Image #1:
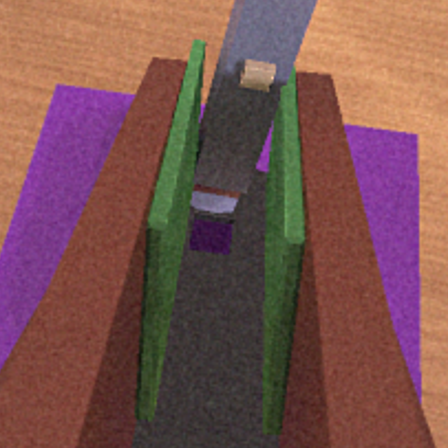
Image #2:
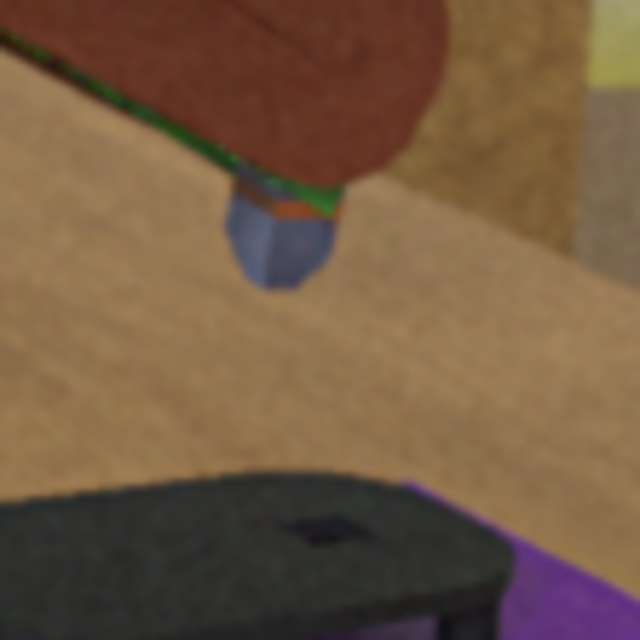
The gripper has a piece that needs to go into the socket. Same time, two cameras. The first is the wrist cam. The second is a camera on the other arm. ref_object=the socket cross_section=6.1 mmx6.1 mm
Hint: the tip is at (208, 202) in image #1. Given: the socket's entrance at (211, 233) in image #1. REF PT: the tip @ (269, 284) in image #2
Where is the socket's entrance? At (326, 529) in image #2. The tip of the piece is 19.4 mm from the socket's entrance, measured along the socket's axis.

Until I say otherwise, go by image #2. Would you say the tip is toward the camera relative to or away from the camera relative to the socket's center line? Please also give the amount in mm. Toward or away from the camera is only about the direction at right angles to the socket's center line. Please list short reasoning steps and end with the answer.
Image #2: tip at (269, 284), socket at (326, 529)
Image #1: tip at (208, 202), socket at (211, 233)
Let g be the gap along the axis, d the offset away from image #2's camera, and s the offset to the right in image #2
s ≈ -5.2 mm
In image #2 it looks 17.4 mm out along the axis: 0.95 g + 0.31 d = 17.4
In image #1 it looks -0.7 mm across the axis (right is positive): -0.8 d + 0.6 s = -0.7
Solving: g = 19.3 mm, d = -3.0 mm
Final answer: Toward, 3.0 mm

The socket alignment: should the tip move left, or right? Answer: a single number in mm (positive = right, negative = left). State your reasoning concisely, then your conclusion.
Tip at (269, 284), socket at (326, 529)
Gap along the axis ≈ 19.4 mm
Pushed straight in, it lands at (257, 537)
Its miss has a component of 68.8 px left
Scale that way ≈ 13.28 px/mm
Offset = 68.8 / 13.28 = 5.2 mm
Final answer: 5.2

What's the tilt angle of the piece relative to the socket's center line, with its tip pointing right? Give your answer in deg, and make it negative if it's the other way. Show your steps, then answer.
Tip at (269, 284)
10 mm back along its center line: (296, 152)
If it were straight, that would be at (275, 147)
The difference has a component of 21.1 px right
At about 14.17 px/mm, that's 21.1 / 14.17 = 1.5 mm
Its back end leans asin(1.5 / 10) = 9° that way, so its tip points left
Final answer: -9

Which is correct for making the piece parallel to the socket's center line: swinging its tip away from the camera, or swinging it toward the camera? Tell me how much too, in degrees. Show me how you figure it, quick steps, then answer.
Tip at (269, 284)
10 mm back along its center line: (296, 152)
If it were straight, that would be at (275, 147)
The difference has a component of 1.8 px toward the camera
At about 2.63 px/mm, that's 1.8 / 2.63 = 0.7 mm
Its back end leans asin(0.7 / 10) = 4° that way, so its tip points away from the camera
Final answer: Toward, 4°
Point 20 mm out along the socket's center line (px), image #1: (216, 161)
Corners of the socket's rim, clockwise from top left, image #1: (194, 212), (234, 218), (228, 254), (188, 248)
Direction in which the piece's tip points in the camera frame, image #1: [-0.17, 0.71, 0.68]
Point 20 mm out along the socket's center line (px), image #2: (341, 272)
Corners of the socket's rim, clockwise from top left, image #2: (271, 521), (339, 512), (381, 536), (313, 545)
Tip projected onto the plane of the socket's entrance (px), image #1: (204, 270)

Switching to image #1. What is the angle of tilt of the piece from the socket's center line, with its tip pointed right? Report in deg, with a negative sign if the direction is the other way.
-8

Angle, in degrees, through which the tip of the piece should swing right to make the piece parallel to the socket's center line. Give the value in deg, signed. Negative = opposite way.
8

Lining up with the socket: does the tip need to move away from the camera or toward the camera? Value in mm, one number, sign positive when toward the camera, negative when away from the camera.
-6.0
